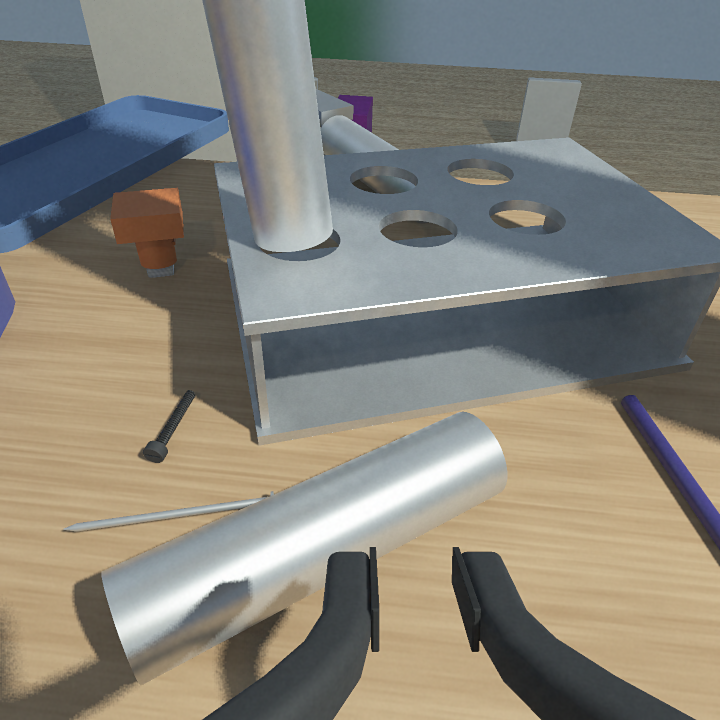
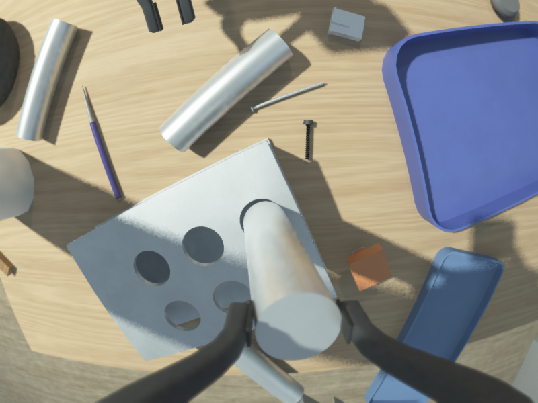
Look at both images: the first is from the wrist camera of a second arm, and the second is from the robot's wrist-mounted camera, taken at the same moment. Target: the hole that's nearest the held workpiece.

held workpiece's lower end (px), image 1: (293, 233)
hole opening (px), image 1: (299, 239)
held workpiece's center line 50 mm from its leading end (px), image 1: (268, 86)
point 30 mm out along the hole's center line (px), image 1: (295, 159)
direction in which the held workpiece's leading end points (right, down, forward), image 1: [0.09, 0.78, 0.62]
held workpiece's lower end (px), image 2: (265, 222)
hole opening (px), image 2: (262, 220)
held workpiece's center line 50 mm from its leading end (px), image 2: (274, 252)
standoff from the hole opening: 2.3 mm
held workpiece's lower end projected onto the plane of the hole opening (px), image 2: (265, 221)
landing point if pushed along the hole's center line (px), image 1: (293, 238)
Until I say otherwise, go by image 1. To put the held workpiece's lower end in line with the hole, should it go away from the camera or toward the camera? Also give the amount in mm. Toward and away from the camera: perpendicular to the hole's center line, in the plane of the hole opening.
toward, 1.0 mm
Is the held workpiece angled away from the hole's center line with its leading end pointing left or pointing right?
right
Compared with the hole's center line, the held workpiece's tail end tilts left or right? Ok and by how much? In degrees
left, 6 degrees
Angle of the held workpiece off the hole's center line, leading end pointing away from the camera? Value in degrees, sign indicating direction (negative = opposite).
-2
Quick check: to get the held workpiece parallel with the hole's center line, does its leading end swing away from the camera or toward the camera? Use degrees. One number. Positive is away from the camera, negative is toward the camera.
2
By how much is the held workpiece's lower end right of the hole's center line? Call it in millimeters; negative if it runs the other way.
-1.9
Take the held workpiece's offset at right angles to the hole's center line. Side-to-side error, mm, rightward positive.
-1.9 mm
